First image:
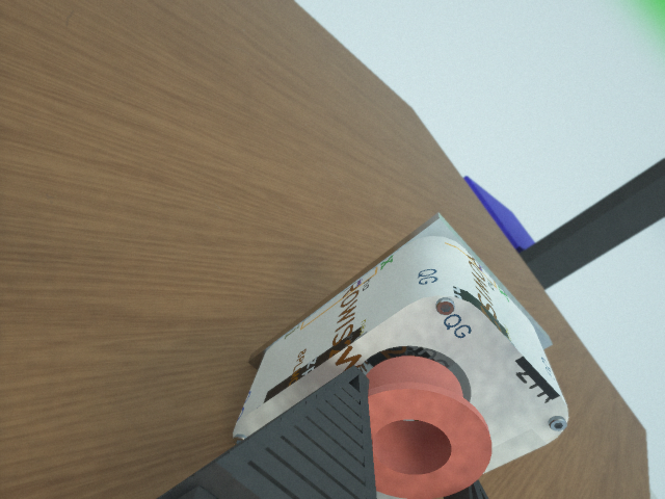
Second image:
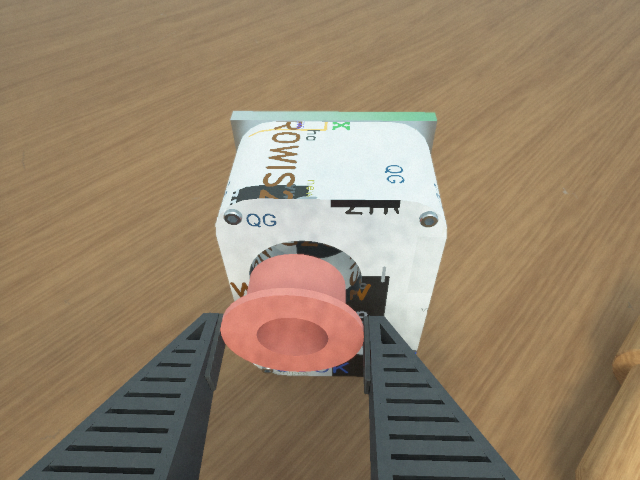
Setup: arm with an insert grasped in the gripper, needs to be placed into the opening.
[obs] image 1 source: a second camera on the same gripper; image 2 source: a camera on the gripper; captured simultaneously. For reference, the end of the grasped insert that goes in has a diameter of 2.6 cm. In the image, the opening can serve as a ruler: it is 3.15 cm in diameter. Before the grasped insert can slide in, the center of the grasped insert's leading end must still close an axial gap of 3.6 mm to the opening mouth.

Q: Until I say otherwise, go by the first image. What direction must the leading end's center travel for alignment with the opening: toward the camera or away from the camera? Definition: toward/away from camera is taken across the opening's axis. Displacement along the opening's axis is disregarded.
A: Away
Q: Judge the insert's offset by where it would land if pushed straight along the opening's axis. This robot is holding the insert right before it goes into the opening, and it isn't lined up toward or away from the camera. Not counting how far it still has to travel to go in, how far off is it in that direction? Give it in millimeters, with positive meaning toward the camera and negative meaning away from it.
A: +2 mm
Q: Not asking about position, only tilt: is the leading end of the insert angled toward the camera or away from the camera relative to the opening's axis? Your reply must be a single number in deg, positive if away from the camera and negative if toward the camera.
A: 0
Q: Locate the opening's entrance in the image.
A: (410, 393)
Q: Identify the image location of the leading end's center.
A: (410, 396)
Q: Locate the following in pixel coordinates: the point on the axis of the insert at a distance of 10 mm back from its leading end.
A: (411, 426)
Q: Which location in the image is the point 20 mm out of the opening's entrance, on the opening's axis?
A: (411, 457)
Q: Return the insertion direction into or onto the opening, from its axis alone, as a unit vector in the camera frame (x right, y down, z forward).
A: [0.12, -0.44, 0.89]
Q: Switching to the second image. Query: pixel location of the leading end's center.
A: (297, 285)
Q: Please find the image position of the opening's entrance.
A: (305, 279)
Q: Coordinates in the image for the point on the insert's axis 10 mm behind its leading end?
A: (294, 317)
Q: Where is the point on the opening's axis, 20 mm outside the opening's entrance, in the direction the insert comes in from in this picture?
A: (300, 342)
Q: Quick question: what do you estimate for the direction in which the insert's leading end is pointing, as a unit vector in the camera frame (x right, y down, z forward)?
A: [0.03, -0.72, 0.70]
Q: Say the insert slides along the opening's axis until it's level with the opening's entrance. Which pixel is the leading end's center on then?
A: (298, 275)
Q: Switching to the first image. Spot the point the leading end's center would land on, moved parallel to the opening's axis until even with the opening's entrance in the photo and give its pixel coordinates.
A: (410, 386)
